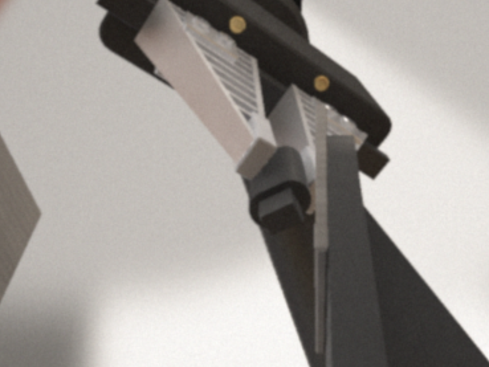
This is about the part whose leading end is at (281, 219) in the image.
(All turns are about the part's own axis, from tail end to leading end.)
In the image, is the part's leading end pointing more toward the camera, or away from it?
Toward

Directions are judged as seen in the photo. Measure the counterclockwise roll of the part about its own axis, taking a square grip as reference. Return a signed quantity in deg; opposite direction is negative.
-29
